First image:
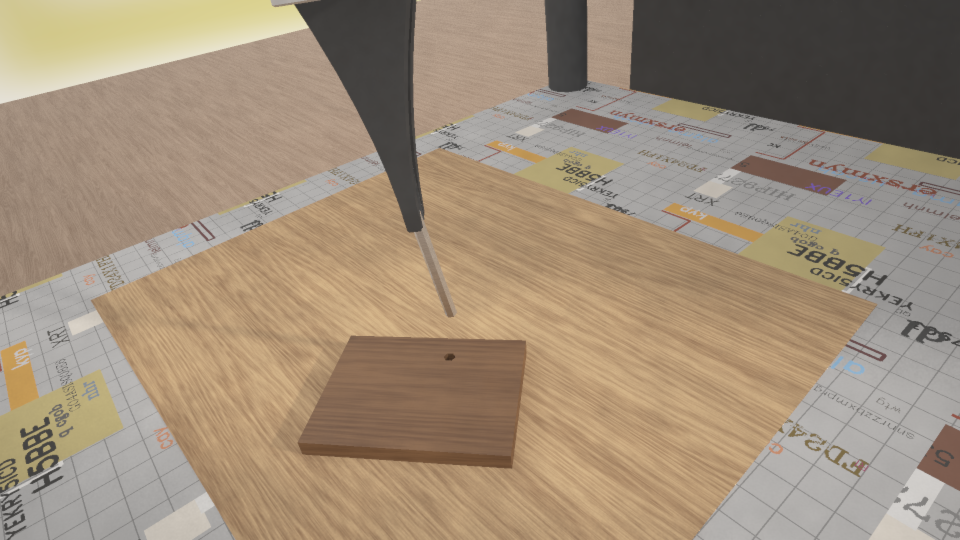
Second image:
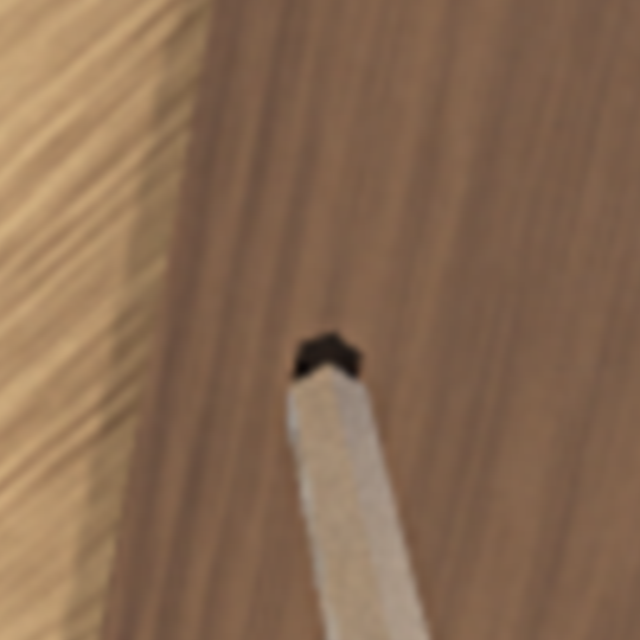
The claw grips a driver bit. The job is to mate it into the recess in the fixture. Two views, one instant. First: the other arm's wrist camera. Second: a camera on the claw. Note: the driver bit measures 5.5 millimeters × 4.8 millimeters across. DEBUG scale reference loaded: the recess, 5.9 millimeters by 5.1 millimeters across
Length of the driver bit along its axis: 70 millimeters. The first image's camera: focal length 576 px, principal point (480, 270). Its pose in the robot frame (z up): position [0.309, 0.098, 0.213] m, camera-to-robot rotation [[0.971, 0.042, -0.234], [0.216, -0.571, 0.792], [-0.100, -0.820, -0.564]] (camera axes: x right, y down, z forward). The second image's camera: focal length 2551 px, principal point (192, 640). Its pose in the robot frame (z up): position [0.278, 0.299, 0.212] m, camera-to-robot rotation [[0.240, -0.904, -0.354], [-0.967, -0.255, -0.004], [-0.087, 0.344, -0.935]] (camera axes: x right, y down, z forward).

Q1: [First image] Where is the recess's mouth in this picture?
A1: (449, 357)
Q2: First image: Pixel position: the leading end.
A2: (451, 313)
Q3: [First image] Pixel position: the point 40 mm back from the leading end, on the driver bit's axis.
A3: (426, 248)
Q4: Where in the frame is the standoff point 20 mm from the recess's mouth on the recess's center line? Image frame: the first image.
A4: (444, 325)
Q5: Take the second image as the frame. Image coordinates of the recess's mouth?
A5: (327, 367)
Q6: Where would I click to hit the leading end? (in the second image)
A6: (326, 403)
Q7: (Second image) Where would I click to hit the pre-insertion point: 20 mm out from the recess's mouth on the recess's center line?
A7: (316, 438)
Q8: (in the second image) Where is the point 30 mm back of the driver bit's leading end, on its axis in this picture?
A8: (370, 607)
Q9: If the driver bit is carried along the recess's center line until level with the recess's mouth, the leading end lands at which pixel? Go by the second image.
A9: (339, 311)
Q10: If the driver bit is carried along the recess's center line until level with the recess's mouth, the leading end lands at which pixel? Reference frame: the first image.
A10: (458, 357)
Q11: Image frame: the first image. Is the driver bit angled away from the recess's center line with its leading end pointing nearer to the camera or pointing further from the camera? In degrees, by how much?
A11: further, 6 deg
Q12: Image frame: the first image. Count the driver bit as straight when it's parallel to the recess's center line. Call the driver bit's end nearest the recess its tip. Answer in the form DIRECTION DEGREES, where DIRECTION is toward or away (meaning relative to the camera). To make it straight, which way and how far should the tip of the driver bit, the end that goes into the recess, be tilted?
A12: toward 6
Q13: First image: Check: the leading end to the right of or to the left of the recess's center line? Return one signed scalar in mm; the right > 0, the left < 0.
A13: 4.3
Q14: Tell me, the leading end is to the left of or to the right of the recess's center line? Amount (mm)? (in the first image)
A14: right, 4.3 mm
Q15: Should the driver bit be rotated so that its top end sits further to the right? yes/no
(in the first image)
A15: yes
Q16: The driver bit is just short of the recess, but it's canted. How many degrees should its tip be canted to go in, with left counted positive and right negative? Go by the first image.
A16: +8°
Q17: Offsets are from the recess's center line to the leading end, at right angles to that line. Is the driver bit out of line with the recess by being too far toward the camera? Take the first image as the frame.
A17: Yes
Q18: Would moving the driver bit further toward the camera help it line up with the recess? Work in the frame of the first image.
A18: No
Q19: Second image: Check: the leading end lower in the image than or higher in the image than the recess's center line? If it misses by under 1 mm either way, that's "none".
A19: higher
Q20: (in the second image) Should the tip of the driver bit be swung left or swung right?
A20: It should be swung right.
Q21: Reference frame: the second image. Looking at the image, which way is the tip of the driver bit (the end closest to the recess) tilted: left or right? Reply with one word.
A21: left
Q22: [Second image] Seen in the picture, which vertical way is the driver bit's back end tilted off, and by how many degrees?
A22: Down, 7°
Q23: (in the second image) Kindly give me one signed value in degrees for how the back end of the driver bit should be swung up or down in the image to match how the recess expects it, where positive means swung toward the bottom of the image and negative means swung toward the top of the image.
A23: -7°
